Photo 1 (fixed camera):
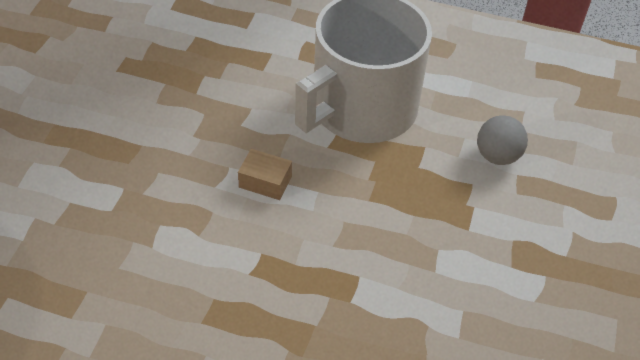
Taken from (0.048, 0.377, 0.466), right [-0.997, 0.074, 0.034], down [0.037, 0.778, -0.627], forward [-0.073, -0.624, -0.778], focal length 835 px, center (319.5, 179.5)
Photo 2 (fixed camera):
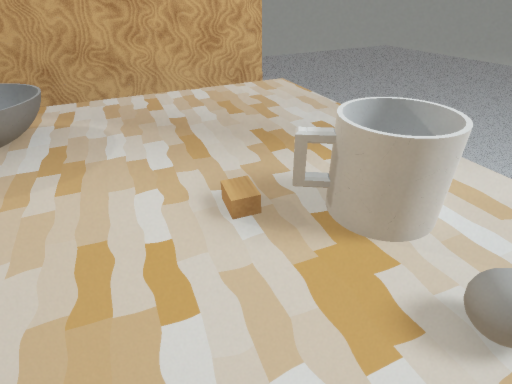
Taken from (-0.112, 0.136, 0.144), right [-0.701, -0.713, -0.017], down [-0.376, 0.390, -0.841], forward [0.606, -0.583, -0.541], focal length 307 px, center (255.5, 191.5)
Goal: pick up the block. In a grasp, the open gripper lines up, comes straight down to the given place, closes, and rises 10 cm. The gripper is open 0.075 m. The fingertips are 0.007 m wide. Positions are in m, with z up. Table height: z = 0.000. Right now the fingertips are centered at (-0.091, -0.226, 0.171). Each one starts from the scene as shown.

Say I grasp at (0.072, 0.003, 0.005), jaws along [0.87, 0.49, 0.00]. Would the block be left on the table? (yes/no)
yes

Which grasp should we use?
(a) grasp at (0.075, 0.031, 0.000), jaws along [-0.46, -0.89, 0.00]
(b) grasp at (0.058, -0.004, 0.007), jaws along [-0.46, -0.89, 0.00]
(b)

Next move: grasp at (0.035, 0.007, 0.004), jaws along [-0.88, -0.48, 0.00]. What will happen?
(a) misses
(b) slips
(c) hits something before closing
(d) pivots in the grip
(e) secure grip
e

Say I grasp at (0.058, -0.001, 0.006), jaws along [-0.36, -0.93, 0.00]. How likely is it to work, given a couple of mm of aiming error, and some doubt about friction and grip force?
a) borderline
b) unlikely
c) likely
c

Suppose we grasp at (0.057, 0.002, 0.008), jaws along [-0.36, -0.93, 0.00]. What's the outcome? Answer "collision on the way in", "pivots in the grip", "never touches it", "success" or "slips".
success

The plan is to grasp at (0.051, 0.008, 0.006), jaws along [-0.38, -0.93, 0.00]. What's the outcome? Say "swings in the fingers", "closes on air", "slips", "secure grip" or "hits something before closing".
secure grip

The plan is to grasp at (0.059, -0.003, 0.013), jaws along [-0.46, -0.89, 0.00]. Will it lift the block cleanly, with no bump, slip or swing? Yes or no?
Yes
